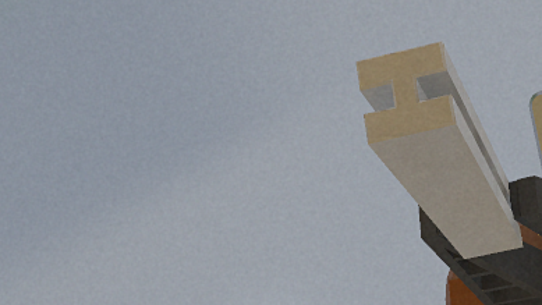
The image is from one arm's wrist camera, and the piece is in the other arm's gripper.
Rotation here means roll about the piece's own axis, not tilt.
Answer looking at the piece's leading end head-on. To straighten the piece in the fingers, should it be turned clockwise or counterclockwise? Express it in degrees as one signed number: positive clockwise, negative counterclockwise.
+4

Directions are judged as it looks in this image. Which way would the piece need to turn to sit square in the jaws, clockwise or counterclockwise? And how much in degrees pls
clockwise, 4°

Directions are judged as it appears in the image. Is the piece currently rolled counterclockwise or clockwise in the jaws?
counterclockwise
